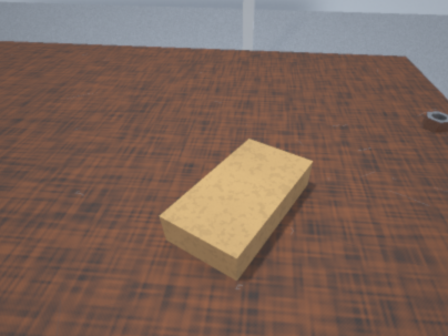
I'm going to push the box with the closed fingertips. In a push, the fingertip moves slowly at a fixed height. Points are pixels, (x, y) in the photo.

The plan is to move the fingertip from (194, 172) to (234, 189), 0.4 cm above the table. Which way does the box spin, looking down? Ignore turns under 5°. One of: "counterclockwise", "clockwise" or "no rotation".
clockwise
